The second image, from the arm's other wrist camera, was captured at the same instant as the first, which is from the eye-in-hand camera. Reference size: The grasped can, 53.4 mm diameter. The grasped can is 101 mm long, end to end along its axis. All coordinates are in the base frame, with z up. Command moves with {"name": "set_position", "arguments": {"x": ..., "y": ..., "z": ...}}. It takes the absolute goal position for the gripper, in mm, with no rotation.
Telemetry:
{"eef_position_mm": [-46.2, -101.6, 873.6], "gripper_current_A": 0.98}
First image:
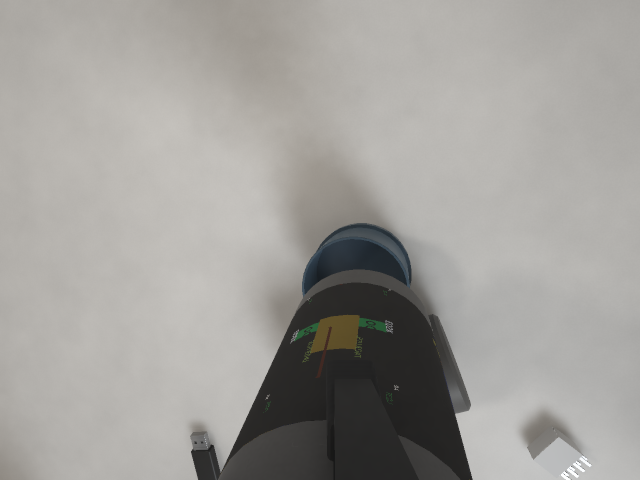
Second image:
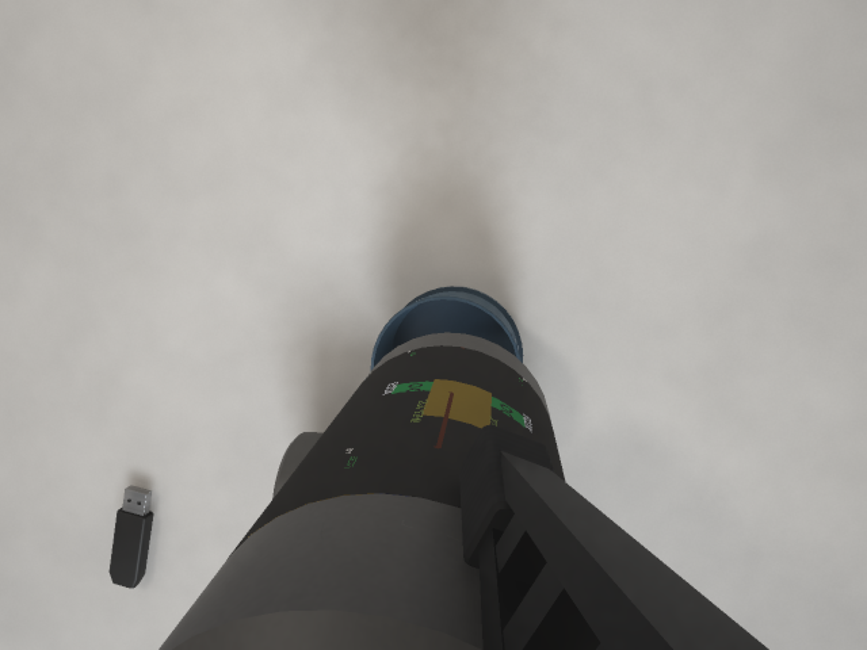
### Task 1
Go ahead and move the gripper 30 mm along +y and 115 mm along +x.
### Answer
{"name": "set_position", "arguments": {"x": 68.8, "y": -71.6, "z": 873.6}}
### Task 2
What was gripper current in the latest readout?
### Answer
0.98 A
